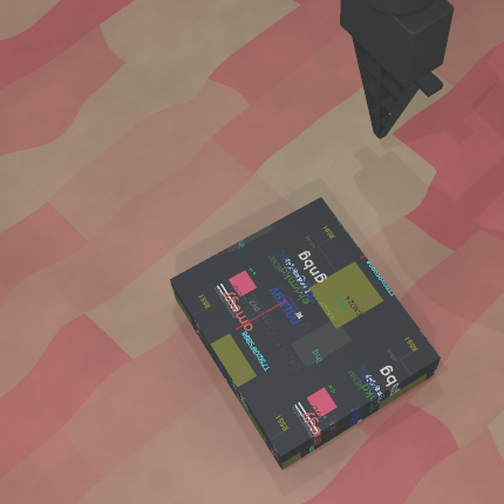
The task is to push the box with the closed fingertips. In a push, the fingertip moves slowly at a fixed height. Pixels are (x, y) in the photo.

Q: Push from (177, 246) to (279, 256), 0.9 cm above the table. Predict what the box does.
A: It slides, and turns clockwise by about 15° (seen from above).
